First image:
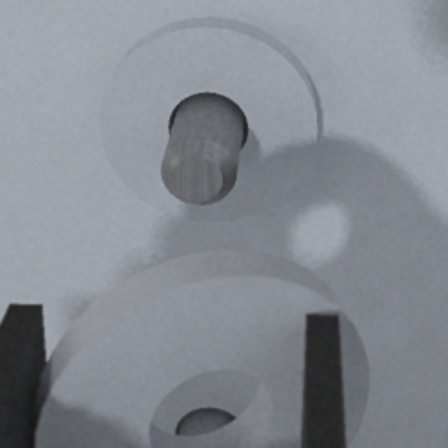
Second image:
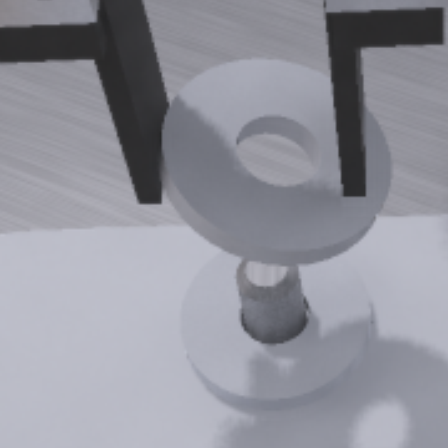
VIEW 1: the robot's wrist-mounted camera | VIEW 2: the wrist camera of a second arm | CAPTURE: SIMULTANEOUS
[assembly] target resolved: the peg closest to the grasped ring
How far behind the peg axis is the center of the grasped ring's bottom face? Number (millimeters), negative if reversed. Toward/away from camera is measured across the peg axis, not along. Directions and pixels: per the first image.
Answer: +3
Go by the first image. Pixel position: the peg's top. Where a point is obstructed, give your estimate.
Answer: [197, 179]
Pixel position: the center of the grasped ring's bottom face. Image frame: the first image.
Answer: [202, 387]
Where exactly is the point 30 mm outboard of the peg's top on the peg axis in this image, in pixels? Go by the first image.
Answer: [165, 326]
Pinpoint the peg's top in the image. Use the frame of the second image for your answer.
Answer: [266, 268]
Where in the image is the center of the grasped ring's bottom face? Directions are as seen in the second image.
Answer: [272, 168]
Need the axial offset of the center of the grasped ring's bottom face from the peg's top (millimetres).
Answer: 34
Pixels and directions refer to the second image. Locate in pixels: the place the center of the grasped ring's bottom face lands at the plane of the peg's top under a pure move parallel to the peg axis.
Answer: [292, 288]
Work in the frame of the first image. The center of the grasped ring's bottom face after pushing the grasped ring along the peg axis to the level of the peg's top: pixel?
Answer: [229, 205]
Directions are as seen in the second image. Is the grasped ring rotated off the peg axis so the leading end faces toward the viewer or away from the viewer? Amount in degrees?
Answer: 4° away
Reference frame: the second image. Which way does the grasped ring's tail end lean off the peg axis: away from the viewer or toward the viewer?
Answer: Toward
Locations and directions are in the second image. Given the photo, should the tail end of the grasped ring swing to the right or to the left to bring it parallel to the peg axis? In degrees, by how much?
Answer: 18° left
